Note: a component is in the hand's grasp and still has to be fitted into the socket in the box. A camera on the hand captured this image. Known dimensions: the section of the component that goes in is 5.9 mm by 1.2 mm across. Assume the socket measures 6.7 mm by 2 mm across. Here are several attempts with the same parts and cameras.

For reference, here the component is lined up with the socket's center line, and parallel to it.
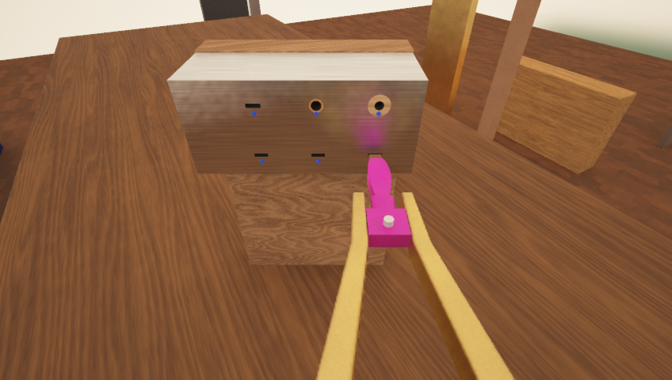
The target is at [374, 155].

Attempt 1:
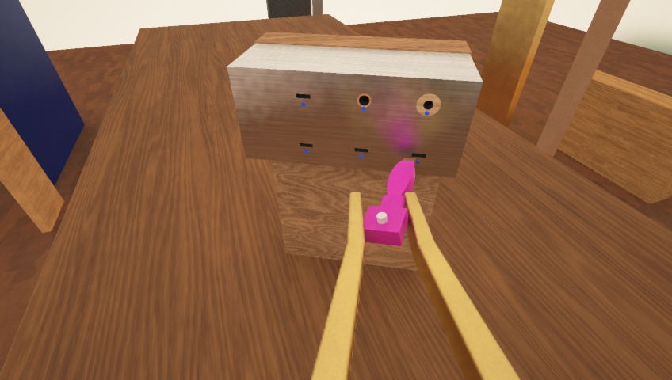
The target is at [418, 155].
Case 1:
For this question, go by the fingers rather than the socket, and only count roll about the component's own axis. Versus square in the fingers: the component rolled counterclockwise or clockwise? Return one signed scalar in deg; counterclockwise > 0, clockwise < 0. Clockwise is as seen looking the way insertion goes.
13
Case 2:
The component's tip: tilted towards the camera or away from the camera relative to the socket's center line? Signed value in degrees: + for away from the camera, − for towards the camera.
2
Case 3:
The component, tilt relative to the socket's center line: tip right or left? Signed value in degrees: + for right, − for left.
11
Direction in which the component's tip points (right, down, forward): [0.36, -0.58, 0.73]

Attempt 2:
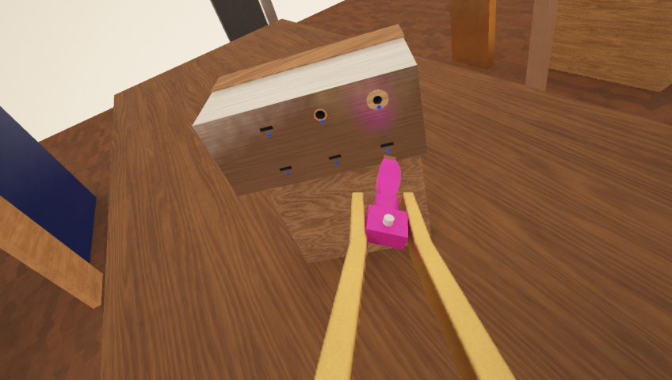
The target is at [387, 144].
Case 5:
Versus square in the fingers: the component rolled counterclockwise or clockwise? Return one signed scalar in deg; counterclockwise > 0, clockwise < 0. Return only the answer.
-8
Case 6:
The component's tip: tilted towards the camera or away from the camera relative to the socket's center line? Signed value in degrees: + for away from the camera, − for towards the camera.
6
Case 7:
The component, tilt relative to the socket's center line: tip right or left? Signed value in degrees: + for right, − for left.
8
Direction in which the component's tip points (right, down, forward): [0.16, -0.61, 0.78]

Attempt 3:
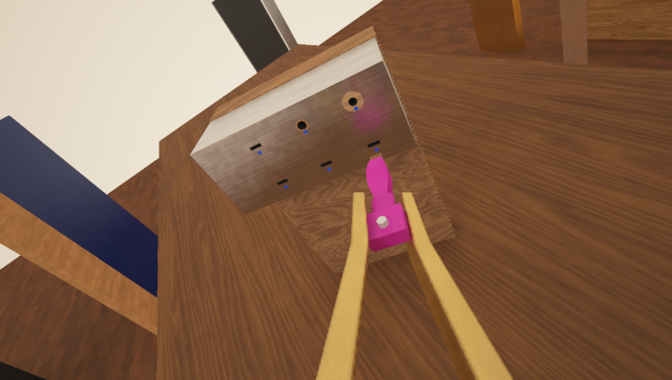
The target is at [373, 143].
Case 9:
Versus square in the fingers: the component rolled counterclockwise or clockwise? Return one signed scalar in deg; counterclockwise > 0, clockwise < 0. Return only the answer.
27
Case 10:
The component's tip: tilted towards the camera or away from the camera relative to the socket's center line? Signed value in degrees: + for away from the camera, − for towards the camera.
0
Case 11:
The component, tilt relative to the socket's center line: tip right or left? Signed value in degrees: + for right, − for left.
0
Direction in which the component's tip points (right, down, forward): [0.01, -0.63, 0.78]

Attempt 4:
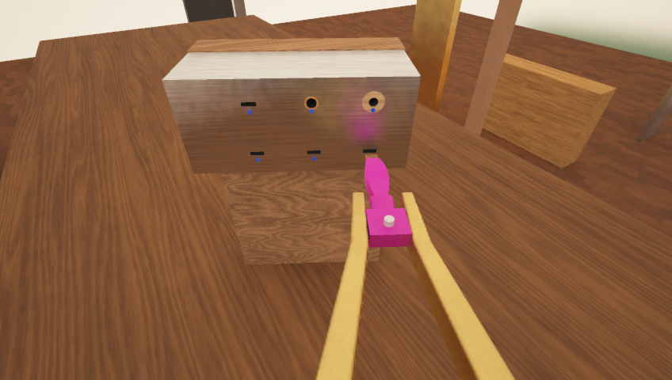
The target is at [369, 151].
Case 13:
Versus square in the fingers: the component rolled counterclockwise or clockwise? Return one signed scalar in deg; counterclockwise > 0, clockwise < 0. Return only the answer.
0
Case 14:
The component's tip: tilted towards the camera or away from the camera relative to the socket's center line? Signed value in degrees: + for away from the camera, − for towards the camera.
0
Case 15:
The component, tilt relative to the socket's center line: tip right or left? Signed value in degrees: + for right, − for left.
0
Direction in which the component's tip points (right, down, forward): [-0.04, -0.63, 0.77]

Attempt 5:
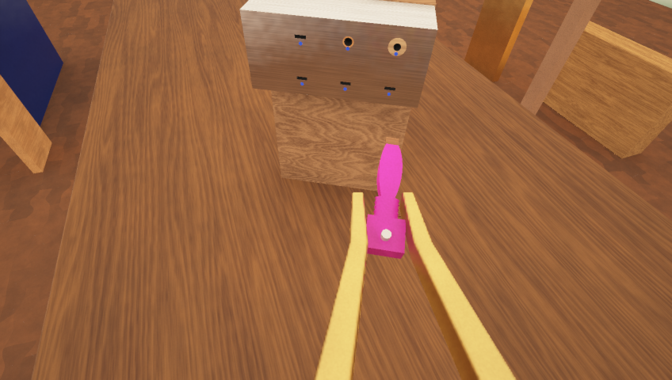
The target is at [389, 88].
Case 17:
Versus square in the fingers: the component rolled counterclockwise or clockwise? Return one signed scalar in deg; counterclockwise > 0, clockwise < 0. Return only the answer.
-2
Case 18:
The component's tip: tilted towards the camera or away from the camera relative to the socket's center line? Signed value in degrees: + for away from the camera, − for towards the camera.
-13
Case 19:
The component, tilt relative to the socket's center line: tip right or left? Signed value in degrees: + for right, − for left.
1
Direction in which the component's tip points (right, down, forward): [0.15, -0.85, 0.50]

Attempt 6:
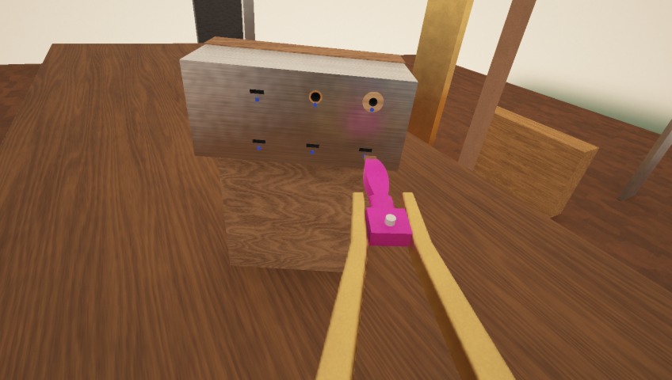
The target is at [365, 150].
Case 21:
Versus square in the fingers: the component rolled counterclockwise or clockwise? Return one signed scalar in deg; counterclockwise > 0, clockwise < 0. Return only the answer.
-5
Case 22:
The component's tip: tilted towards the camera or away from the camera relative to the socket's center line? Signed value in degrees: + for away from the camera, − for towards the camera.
-5
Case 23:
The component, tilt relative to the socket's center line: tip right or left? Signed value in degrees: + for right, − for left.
-1
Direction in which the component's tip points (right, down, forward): [-0.05, -0.61, 0.79]

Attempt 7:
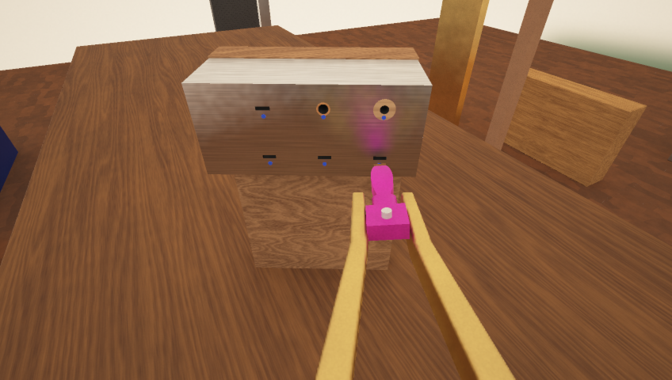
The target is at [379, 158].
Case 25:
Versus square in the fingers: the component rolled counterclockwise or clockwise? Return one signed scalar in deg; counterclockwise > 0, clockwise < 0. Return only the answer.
6
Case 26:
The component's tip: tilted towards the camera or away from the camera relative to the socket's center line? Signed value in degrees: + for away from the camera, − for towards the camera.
8
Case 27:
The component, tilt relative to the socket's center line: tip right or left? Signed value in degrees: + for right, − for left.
0
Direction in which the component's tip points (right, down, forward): [0.06, -0.50, 0.87]
